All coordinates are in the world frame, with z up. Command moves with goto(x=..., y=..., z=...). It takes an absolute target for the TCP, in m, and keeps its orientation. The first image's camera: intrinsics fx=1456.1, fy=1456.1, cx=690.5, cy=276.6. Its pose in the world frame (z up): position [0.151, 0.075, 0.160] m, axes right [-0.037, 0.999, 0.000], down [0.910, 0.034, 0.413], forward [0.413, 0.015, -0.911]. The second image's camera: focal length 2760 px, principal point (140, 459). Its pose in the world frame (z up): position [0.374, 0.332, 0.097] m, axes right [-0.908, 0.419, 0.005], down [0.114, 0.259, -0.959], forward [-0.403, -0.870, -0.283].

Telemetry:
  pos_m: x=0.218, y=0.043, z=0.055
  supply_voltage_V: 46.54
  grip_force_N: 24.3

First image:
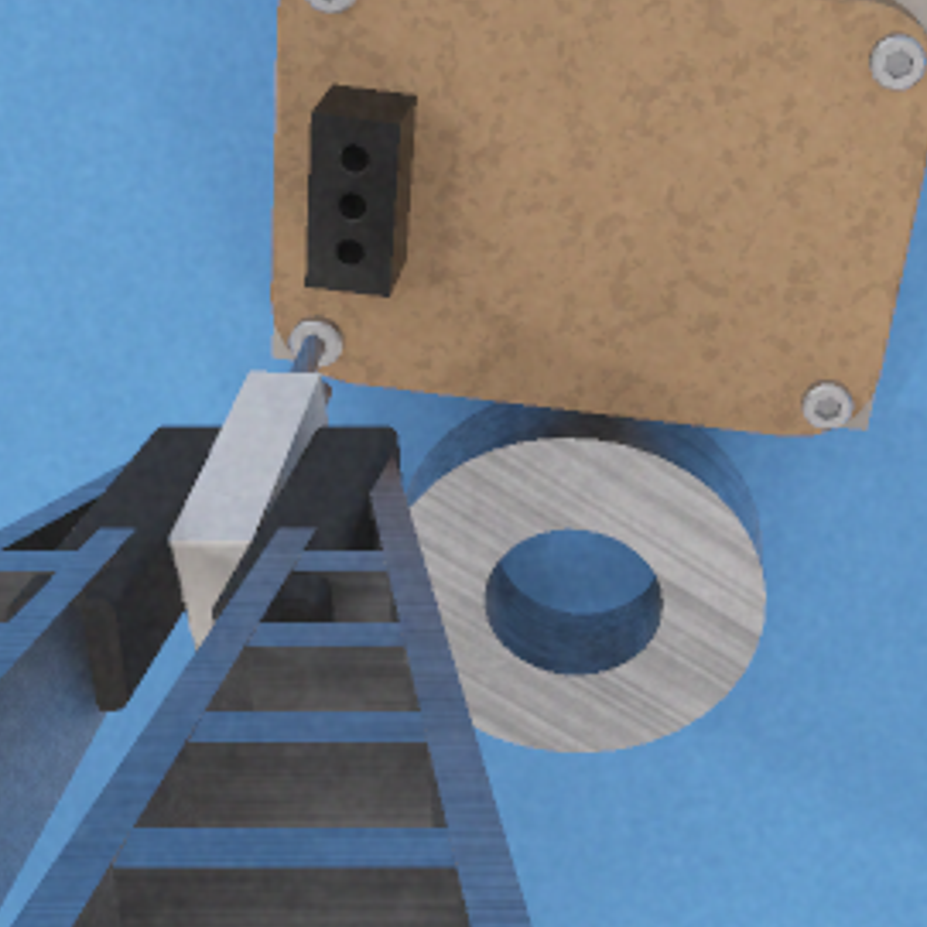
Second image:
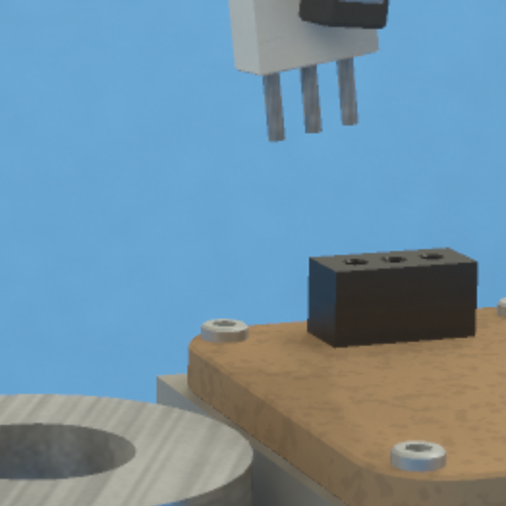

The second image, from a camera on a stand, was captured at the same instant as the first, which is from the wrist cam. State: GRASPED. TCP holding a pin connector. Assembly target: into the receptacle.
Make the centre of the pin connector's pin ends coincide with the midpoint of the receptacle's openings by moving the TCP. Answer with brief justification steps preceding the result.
Now at x=0.218, y=0.043, z=0.055
Move by x=-0.012, y=0.000, z=-0.017
x: 0.218 - 0.012 = 0.206
y: 0.043 + 0.000 = 0.043
z: 0.055 - 0.017 = 0.038
=> goto(x=0.206, y=0.043, z=0.038)
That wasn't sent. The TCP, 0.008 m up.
goto(x=0.218, y=0.043, z=0.063)
